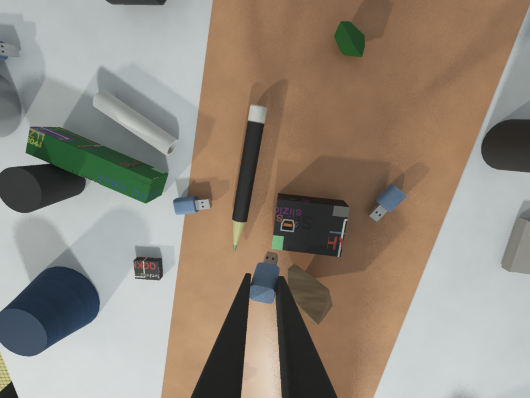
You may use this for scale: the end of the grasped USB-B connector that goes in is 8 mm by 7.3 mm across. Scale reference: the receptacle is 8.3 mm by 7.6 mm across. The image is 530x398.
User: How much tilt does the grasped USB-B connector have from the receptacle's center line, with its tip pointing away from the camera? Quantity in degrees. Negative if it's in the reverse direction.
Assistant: -16
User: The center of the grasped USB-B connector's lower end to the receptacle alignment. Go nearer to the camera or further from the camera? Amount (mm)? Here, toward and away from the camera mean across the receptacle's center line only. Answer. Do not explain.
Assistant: Nearer, 4 mm
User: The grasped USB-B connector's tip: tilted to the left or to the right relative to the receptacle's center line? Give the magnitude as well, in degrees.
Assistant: Right, 7°
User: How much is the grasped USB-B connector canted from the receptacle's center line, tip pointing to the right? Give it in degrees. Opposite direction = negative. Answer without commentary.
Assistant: 7
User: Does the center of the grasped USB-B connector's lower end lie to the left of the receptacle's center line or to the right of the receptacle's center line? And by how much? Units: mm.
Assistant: Left, 10 mm
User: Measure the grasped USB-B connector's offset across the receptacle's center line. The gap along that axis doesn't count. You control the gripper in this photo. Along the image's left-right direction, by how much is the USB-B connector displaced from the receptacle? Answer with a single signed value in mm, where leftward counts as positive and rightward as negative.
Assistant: +10 mm
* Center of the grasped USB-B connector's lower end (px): [271, 256]
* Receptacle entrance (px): [287, 225]
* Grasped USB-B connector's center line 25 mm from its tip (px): [263, 288]
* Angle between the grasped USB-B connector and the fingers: 19°
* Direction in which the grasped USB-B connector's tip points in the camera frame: [0.20, -0.49, 0.85]
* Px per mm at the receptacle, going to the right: 1.3
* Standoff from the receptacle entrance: 46 mm
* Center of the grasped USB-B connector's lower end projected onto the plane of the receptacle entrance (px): [274, 229]
